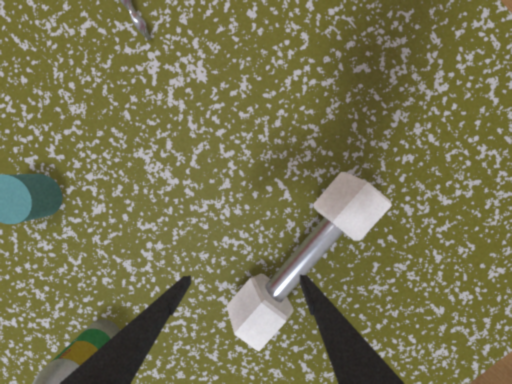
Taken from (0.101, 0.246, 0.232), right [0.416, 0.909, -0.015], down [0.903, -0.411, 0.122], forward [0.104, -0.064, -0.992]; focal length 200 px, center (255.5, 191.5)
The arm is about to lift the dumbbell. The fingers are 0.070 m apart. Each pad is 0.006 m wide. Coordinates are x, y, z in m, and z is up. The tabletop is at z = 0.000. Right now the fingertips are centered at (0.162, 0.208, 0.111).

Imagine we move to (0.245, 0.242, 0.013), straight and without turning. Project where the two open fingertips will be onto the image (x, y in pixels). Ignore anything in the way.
(276, 282) and (336, 281)

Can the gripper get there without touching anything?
No
